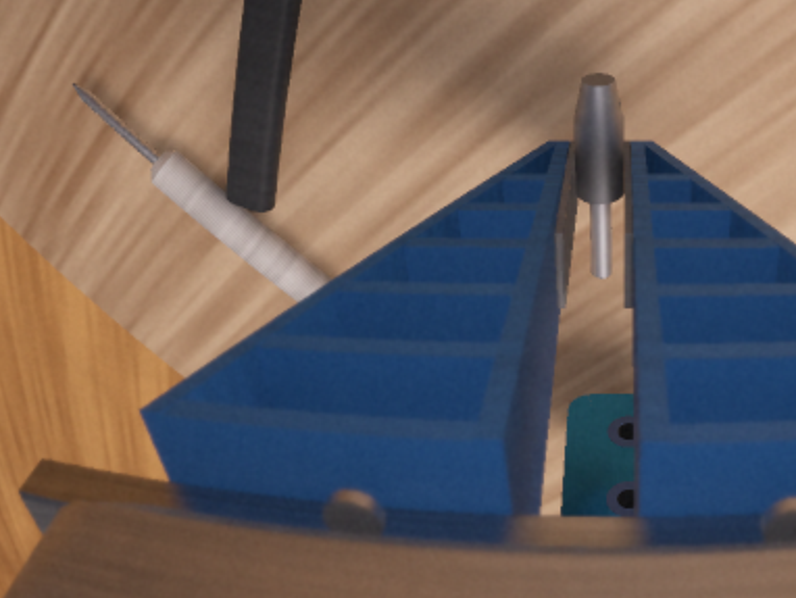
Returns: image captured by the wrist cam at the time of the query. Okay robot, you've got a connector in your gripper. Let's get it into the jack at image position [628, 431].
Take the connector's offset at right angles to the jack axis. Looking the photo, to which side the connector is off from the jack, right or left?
Left
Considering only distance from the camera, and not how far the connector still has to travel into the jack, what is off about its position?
It is too far from the camera
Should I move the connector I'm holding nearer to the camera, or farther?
I should move it nearer.
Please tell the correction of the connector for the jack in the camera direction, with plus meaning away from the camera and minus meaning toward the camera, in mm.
-8 mm
